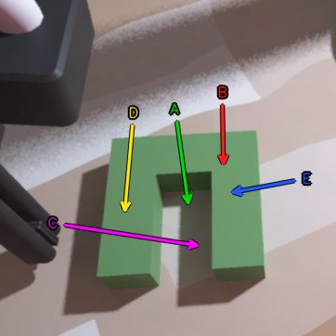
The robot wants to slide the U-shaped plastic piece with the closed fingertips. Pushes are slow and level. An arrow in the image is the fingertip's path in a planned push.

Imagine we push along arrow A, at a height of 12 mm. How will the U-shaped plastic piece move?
It slides along with almost no turn.

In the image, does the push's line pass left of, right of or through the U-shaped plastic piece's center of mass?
Through it

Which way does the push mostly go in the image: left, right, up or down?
down

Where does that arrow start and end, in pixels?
From [177, 121] to [188, 202]
